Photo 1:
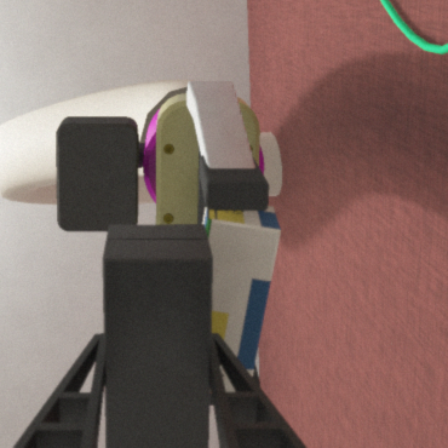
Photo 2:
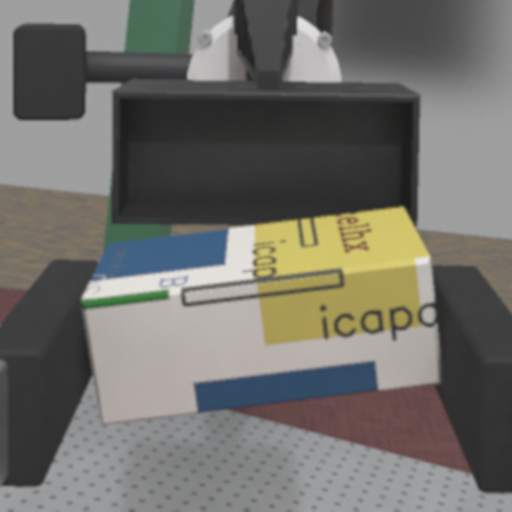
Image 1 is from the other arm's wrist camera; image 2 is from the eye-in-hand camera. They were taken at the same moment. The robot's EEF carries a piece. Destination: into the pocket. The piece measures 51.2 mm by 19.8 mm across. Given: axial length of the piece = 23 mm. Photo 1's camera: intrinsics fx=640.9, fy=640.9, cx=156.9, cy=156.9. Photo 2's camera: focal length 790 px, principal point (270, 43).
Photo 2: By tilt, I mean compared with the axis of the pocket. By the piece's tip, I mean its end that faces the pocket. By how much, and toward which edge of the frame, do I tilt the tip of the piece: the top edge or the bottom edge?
5° toward the bottom edge
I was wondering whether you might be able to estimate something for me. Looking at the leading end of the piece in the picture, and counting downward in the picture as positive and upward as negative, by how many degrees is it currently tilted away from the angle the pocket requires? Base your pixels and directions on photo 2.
-5°
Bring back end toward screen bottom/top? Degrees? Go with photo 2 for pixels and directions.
Toward screen top, 5°
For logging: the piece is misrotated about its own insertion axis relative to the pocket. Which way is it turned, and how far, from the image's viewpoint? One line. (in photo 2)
counterclockwise 8 degrees
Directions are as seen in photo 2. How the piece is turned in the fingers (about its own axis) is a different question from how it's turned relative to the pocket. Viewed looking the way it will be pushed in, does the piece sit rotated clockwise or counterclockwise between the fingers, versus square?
counterclockwise
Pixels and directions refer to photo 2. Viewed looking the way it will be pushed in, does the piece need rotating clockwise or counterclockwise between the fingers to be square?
clockwise
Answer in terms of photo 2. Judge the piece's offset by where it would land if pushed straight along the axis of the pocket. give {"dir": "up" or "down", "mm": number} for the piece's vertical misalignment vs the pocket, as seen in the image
{"dir": "down", "mm": 19.7}
